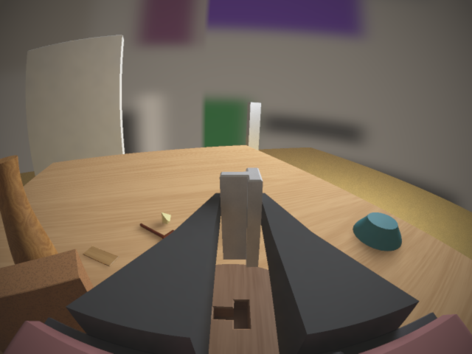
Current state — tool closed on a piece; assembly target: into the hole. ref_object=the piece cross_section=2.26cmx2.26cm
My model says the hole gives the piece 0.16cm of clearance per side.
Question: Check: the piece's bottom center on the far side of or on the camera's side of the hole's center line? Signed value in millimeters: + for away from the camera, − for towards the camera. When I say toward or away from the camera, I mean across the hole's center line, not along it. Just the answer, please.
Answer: 21.6
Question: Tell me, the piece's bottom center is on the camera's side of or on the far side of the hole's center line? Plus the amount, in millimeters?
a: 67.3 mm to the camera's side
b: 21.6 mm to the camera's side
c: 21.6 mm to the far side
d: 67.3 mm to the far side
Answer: c
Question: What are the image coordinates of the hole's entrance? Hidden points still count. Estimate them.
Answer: x=230, y=313
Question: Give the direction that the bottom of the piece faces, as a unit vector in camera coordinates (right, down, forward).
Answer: [0.01, 0.94, 0.33]
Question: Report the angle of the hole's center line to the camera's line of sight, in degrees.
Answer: 33°
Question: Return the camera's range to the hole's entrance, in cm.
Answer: 16.3 cm
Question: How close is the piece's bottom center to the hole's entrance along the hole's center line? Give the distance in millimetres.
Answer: 38.5 mm
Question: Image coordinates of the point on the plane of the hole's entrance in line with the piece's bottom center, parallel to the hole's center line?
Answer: x=237, y=292
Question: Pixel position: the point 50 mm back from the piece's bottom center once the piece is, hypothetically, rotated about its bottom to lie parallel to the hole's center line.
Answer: x=244, y=190
